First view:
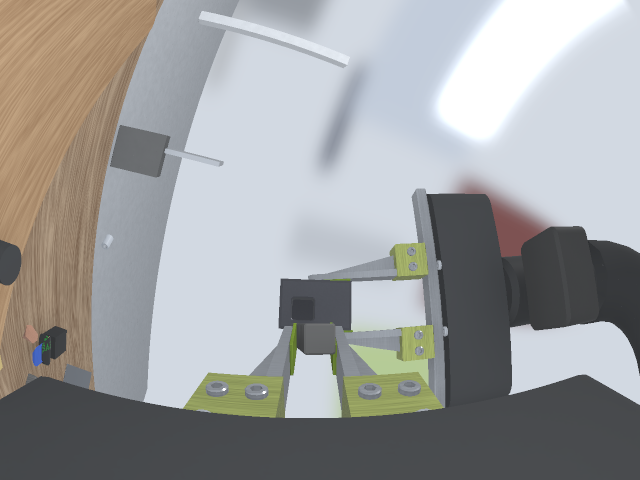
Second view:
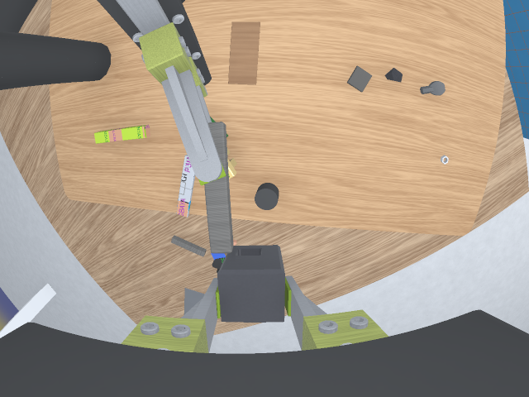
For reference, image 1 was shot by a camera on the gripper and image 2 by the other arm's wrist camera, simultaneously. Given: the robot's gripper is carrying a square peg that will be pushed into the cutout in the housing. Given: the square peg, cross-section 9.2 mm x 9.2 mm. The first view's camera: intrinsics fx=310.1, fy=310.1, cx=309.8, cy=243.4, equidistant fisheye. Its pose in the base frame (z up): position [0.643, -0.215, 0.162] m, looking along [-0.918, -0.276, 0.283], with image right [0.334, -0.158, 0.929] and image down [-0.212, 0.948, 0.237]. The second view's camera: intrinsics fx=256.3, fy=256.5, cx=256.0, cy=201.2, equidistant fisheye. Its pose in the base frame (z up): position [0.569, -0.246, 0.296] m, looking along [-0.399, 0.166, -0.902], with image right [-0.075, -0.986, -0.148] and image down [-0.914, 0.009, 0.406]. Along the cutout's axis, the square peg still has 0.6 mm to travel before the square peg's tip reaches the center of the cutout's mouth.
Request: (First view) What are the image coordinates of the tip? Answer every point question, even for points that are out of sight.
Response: (300,333)
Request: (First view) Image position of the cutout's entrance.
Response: (302,308)
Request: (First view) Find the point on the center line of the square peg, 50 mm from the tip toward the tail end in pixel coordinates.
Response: (317,338)
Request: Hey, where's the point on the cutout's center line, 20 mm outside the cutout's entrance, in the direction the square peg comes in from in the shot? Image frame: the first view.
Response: (303,305)
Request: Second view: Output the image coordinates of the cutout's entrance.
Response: (248,251)
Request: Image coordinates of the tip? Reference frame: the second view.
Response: (222,249)
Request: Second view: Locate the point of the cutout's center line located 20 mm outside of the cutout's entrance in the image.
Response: (247,205)
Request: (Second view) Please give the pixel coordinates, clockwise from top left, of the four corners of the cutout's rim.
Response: (238,248), (261,247), (260,255), (235,255)
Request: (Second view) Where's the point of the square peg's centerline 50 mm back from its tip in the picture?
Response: (214,133)
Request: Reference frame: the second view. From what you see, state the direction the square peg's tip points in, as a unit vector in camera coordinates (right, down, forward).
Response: [0.05, 0.98, 0.20]
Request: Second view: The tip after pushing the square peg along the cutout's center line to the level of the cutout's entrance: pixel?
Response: (222,251)
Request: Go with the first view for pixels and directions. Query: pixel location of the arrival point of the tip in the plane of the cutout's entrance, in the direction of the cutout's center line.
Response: (300,333)
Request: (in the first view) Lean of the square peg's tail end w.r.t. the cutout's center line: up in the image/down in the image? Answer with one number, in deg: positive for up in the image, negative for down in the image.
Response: -1
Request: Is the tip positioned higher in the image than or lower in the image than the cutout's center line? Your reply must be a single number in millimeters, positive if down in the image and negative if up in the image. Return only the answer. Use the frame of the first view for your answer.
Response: 11.6
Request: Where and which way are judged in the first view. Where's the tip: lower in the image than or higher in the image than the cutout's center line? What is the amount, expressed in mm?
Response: lower, 11.6 mm
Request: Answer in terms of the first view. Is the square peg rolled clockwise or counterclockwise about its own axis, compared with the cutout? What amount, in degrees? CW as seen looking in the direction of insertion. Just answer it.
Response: counterclockwise, 2 degrees
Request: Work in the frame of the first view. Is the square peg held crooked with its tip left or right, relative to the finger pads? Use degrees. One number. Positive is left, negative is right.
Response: 8
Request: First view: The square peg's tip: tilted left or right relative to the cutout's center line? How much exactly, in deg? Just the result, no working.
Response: left, 6 degrees
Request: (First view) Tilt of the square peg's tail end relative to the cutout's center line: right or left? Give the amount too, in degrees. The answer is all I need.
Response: right, 6 degrees
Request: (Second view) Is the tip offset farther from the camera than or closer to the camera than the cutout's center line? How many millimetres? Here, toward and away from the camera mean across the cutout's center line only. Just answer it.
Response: farther, 2.1 mm
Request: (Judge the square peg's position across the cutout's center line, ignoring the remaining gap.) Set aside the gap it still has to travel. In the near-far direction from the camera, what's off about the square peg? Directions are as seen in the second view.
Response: It's too far from the camera.
